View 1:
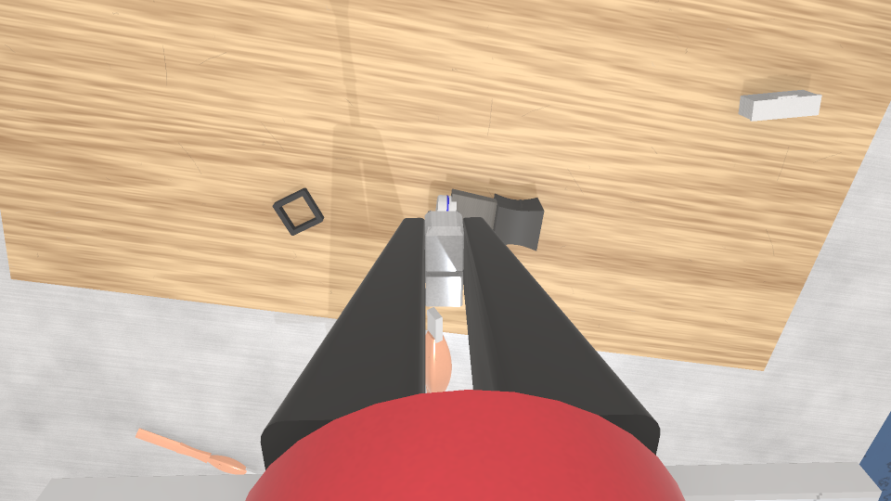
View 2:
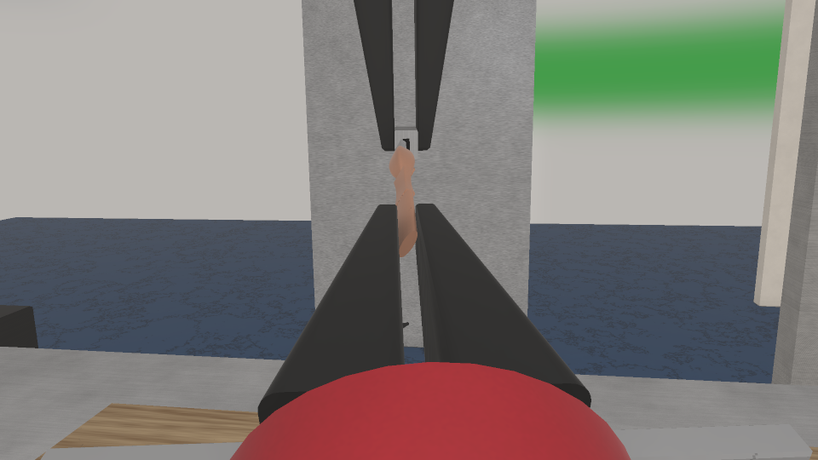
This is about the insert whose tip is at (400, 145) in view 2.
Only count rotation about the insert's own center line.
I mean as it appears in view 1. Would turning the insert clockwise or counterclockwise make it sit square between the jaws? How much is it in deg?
Clockwise, 29.3°
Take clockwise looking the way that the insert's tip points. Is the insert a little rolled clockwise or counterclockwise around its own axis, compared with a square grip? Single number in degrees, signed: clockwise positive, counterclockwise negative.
29.3
